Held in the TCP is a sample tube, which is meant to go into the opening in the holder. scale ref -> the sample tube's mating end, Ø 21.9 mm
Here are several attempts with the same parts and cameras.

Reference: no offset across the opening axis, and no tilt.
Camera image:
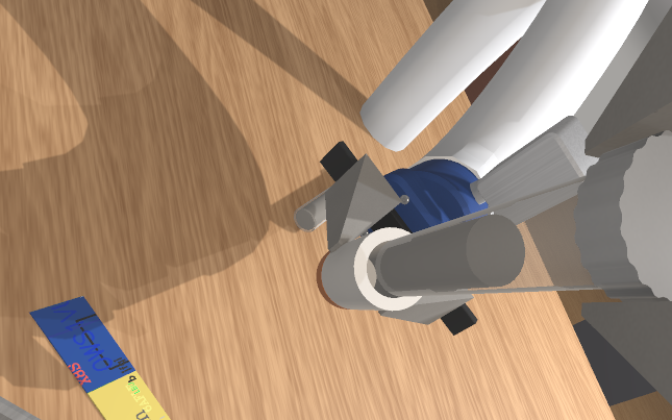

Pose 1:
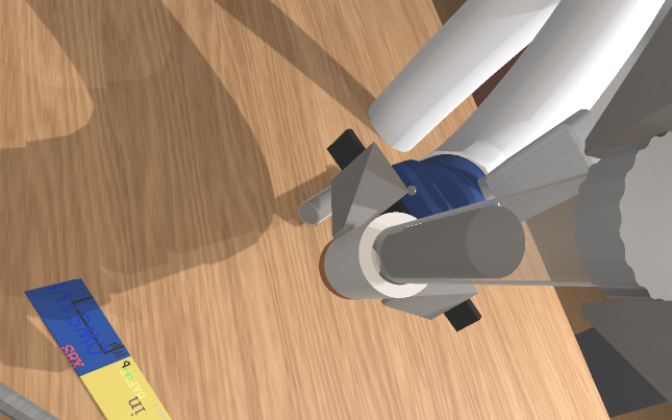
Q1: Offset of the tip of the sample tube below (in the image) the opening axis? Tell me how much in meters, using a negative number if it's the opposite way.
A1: 0.000

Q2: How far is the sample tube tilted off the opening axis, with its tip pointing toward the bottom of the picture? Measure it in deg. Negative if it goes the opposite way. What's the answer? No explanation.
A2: -3

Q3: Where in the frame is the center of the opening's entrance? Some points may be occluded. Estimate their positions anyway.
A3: (399, 255)

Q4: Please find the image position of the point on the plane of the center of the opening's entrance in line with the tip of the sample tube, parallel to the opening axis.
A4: (399, 255)

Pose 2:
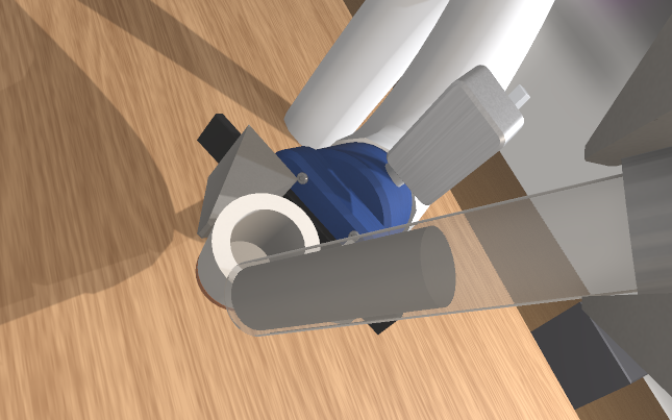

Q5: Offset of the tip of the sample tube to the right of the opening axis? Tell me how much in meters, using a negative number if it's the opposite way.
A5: -0.005

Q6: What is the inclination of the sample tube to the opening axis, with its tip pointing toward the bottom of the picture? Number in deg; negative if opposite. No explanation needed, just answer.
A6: 4

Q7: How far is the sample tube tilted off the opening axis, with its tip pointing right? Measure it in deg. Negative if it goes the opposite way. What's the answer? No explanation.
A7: -31

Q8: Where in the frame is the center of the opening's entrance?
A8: (269, 245)

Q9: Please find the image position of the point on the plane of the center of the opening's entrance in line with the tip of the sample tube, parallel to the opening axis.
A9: (249, 301)
